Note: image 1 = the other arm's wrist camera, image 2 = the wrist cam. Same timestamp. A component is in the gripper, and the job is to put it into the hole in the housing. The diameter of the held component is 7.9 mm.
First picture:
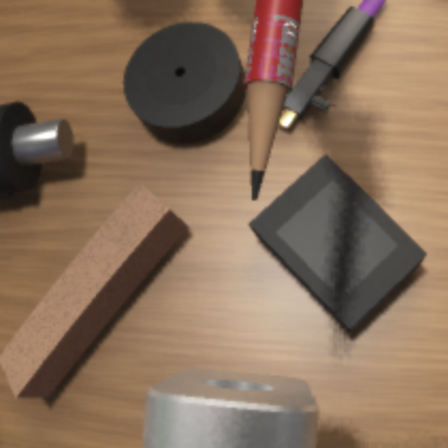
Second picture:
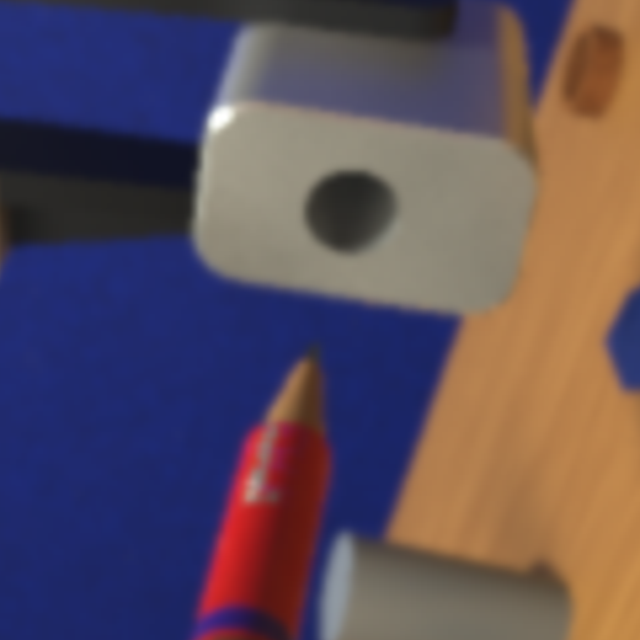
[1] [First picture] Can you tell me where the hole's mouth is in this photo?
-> (238, 385)
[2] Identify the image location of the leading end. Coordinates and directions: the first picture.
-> (254, 200)
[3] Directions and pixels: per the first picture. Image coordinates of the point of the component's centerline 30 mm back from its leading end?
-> (276, 25)
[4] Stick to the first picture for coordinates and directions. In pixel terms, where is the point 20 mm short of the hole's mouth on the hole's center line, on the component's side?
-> (250, 260)
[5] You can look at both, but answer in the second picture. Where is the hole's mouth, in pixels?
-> (352, 212)
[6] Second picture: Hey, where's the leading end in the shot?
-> (315, 345)
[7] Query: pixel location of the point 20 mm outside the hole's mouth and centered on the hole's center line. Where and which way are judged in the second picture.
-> (342, 302)
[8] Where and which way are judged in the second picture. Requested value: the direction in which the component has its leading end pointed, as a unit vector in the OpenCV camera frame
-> [0.04, -0.43, 0.90]
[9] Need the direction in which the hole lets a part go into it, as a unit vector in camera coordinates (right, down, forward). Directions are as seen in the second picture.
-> [-0.02, -0.45, 0.89]
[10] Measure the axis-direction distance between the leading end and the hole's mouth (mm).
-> 29.3 mm
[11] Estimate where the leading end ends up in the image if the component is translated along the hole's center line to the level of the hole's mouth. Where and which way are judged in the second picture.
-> (333, 208)
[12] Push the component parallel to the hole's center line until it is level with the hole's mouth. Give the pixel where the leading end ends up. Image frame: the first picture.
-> (236, 386)
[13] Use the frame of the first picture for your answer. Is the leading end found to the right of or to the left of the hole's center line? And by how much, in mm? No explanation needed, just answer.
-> Left, 0.4 mm
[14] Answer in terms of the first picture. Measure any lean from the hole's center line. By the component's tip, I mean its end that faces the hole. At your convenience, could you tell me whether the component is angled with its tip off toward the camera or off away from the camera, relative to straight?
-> Away
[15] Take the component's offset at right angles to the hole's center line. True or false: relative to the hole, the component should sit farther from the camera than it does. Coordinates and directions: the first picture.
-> True
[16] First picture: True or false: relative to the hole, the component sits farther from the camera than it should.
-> False
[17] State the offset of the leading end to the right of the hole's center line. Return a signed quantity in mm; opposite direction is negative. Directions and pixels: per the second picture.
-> -2.3
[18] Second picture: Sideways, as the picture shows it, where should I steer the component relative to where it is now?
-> Further right
